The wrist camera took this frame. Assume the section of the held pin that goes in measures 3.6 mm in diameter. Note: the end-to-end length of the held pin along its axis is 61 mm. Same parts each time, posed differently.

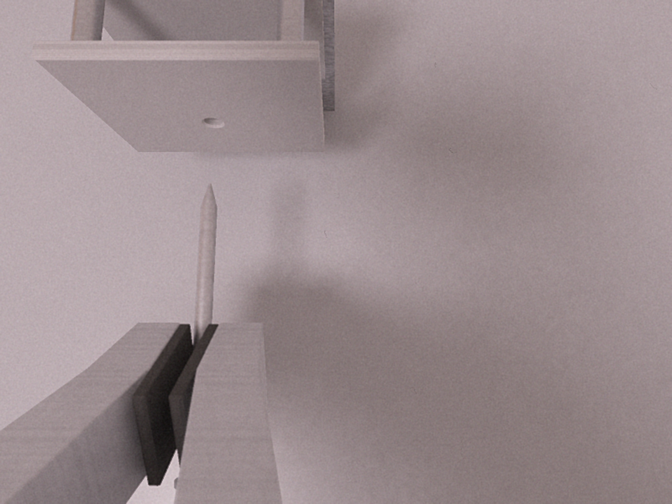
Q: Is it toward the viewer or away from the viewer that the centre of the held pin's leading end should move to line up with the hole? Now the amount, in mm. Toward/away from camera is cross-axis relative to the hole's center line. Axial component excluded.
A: 0.0 mm

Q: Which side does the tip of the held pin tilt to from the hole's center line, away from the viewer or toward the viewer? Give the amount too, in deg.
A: 0°

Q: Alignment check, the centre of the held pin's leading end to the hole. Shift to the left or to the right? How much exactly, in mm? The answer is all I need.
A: 0.0 mm

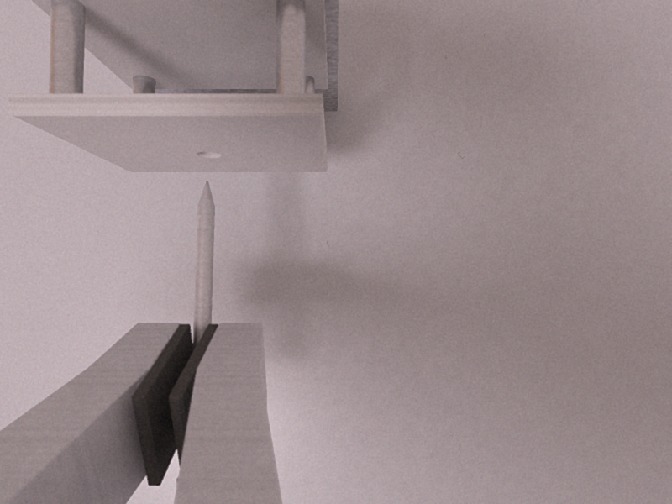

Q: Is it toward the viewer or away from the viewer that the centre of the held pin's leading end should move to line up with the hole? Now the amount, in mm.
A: 2.3 mm toward

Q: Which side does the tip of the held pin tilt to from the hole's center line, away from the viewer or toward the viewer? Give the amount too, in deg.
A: 5° away

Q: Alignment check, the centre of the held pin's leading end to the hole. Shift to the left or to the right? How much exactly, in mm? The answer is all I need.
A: 0.3 mm right

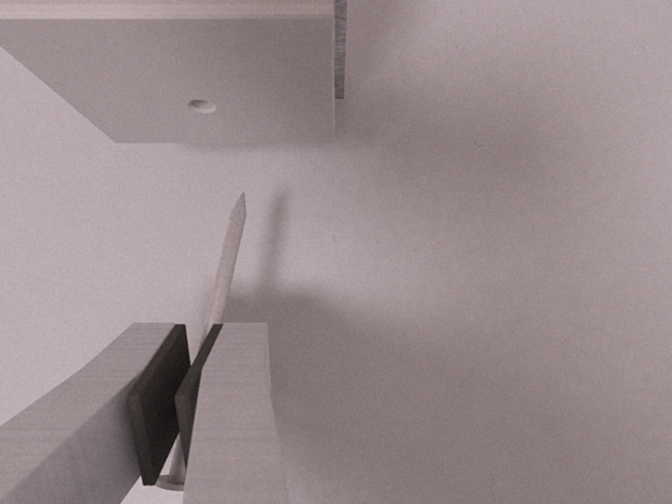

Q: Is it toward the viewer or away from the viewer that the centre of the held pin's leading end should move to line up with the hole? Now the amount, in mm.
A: 19.6 mm toward

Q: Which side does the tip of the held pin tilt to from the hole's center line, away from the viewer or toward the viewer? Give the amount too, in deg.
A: 5° away

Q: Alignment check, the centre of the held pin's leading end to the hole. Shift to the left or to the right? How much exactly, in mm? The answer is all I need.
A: 9.0 mm left

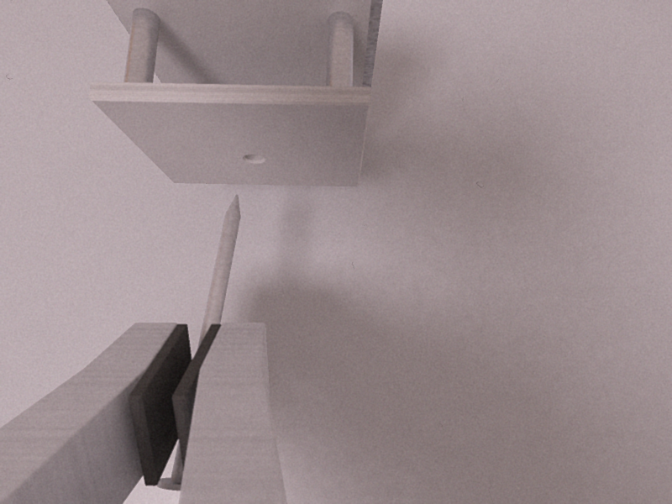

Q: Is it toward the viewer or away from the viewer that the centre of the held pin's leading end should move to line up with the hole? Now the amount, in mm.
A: 5.7 mm toward

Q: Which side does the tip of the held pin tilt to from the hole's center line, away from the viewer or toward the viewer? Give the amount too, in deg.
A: 7° away

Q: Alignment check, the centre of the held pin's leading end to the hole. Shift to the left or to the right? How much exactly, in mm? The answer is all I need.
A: 3.2 mm right

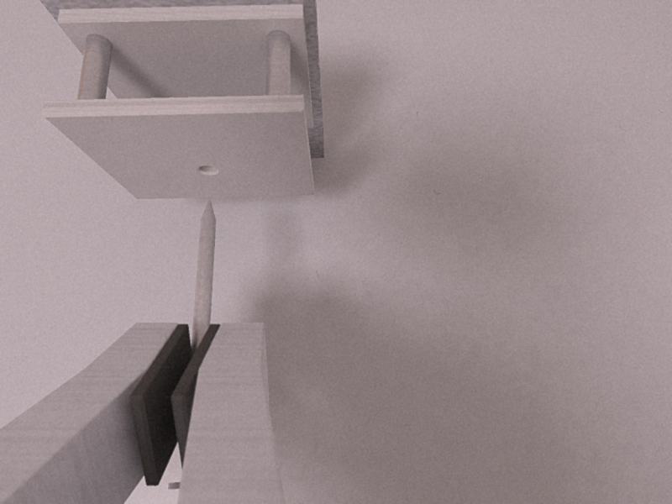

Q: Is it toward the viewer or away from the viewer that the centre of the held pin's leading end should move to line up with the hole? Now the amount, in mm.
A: 2.5 mm toward

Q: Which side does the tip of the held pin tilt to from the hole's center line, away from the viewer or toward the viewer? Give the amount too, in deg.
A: 10° away

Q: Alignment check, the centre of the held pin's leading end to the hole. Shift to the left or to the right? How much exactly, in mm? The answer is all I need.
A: 0.8 mm left

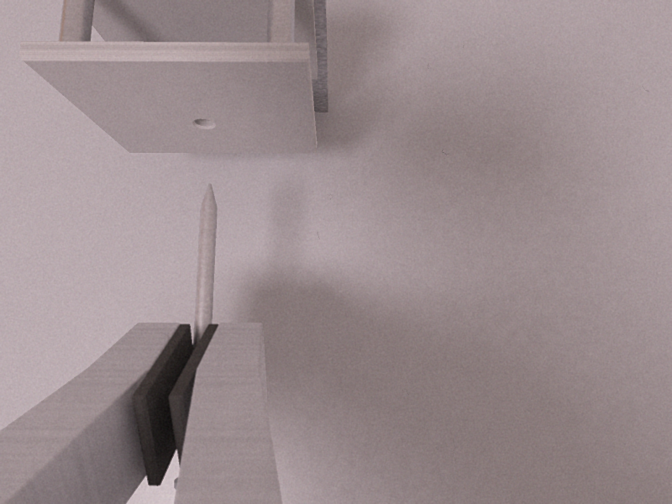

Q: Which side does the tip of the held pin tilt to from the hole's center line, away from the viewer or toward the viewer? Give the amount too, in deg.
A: 0°

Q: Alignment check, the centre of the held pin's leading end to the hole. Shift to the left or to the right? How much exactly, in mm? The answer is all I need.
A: 1.9 mm left

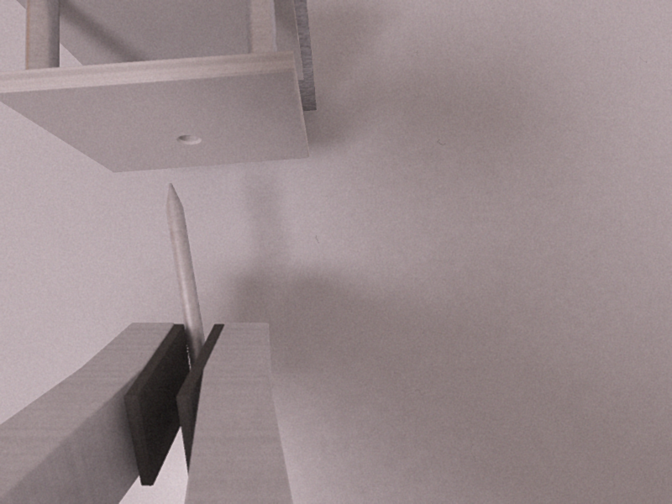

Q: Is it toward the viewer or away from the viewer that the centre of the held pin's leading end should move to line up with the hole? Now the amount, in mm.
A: 2.3 mm toward

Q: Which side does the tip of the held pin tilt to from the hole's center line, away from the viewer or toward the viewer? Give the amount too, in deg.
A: 1° toward

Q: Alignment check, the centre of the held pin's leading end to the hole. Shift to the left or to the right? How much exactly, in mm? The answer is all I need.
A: 4.0 mm right

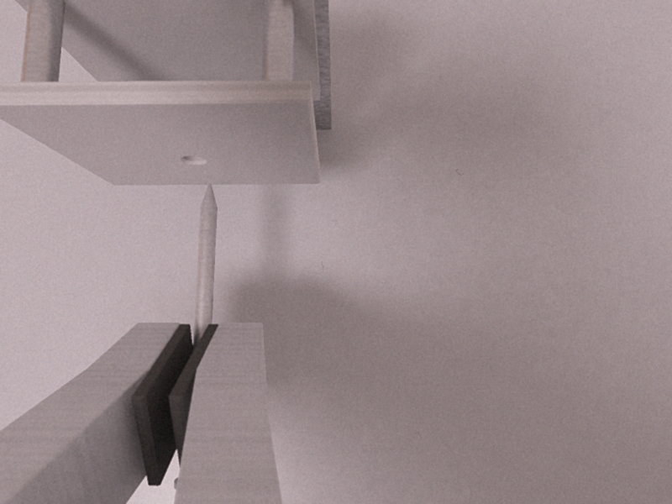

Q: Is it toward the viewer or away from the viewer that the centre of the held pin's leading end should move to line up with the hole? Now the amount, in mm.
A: 8.5 mm toward

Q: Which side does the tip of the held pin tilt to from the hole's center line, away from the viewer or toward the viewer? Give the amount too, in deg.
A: 1° away

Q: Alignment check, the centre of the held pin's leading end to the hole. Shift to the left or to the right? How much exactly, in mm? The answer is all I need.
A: 3.4 mm left
